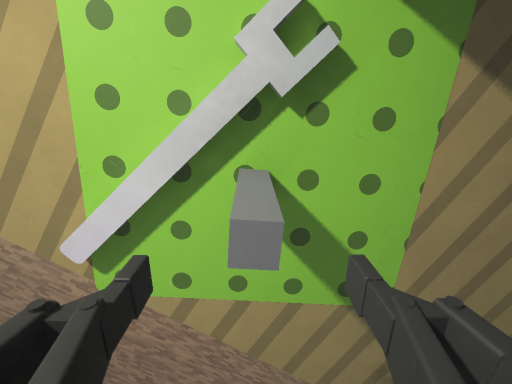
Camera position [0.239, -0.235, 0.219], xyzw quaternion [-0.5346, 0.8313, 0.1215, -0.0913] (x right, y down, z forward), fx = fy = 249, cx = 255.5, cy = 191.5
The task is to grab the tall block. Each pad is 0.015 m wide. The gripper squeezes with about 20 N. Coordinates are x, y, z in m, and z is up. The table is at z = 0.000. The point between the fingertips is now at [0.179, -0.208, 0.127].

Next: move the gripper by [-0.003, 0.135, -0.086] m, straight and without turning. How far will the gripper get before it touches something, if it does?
About 0.037 m

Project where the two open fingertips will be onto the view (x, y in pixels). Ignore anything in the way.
[49, 272] and [153, 271]

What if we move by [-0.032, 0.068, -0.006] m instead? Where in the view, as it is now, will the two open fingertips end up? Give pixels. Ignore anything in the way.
[74, 361] and [237, 359]
